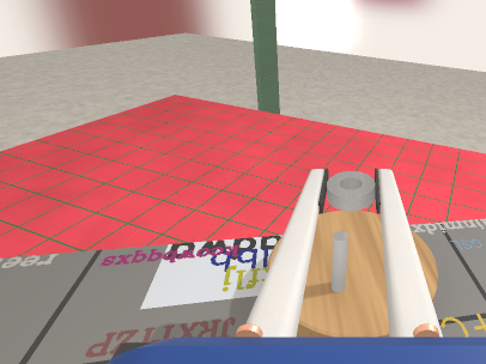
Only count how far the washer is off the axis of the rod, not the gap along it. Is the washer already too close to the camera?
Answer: No

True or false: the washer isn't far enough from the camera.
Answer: False

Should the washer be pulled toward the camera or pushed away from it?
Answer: pulled

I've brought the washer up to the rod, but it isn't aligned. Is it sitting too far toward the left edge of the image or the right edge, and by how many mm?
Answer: The right edge, 3.6 mm

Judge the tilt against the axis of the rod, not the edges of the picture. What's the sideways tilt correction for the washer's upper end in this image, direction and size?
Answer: Right, 4°

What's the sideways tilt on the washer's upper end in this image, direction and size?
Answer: Left, 4°

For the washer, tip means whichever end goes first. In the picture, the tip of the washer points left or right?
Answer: right
